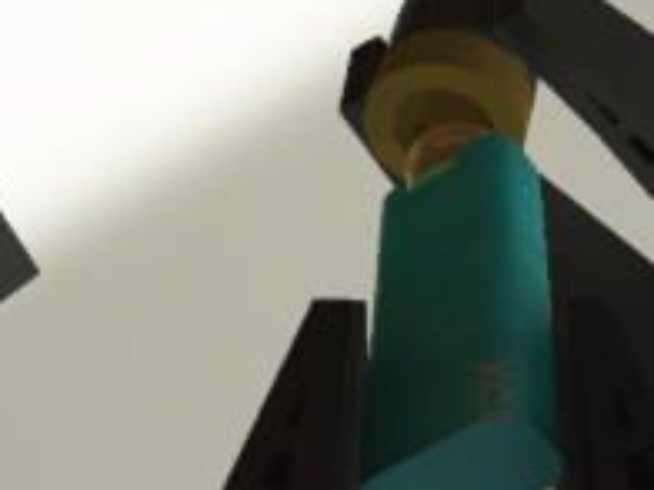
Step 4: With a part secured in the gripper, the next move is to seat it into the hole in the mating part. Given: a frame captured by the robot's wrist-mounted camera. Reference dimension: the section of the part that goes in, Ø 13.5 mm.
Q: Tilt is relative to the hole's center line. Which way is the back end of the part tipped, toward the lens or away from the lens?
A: Toward the lens
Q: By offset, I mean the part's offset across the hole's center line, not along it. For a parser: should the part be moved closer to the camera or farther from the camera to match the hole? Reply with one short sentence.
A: It should be moved farther from the camera.
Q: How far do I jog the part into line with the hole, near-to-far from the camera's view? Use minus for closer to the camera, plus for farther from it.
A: +2.8 mm
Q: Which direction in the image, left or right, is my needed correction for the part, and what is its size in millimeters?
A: Left, 3.3 mm
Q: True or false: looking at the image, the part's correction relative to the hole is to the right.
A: False
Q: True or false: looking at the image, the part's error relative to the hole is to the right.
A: True
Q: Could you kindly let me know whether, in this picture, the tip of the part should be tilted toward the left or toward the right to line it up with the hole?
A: The tip should be tilted toward the right.
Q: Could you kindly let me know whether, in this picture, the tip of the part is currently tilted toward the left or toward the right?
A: The tip is tilted toward the left.
